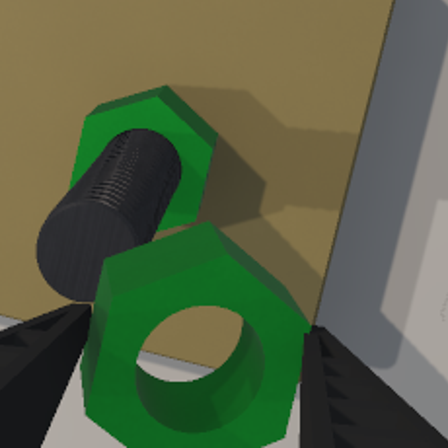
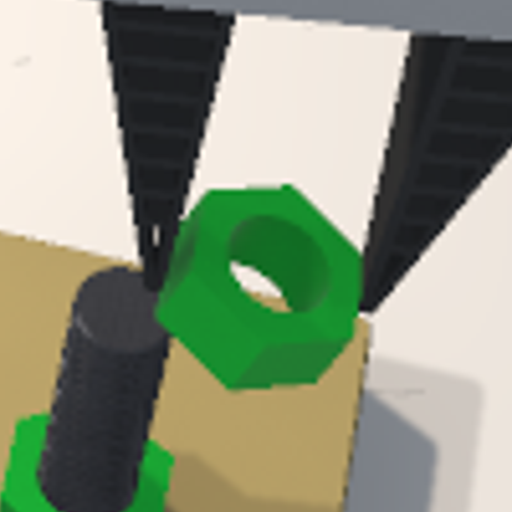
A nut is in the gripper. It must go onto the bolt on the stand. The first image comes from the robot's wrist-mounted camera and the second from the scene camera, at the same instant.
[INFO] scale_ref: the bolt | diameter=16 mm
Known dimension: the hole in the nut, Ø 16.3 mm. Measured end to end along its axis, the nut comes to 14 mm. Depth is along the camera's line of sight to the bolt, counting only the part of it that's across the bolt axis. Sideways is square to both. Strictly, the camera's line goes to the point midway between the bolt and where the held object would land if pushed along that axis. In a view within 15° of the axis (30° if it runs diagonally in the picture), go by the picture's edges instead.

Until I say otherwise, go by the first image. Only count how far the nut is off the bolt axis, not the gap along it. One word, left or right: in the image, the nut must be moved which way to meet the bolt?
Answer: left
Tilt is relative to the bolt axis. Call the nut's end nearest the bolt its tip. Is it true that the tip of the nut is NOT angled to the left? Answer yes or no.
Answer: no
